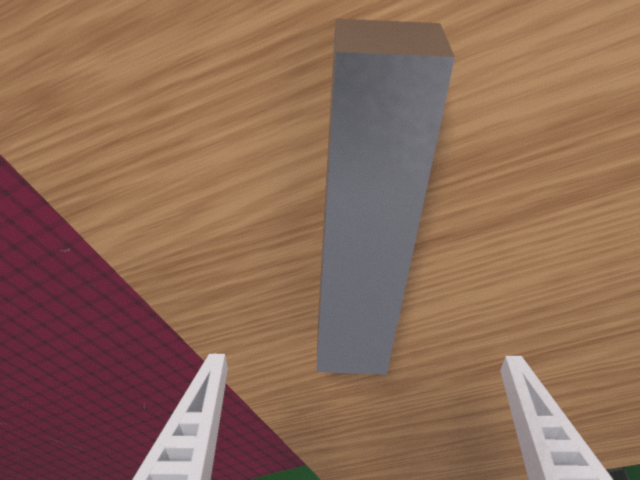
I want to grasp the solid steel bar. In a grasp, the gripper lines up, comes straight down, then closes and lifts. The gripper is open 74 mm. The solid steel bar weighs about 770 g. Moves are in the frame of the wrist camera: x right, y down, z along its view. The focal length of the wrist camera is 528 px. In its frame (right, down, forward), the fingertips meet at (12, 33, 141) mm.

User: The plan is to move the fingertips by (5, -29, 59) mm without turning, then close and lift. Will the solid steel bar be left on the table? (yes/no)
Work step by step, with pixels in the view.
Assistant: Open fingertips: (267, 249) and (462, 250)
Their height above the table: 7 mm
Way in: clear.
The fingers overlap it by 17 mm from their tips.
Width at the pads: 30 mm
Once gripped, the pads press on it head-on.
Weight: about 770 g
Center of mass: (366, 232), 13 mm horizontally from the middle of where it's gripped
The pads can hold that.
Answer: no
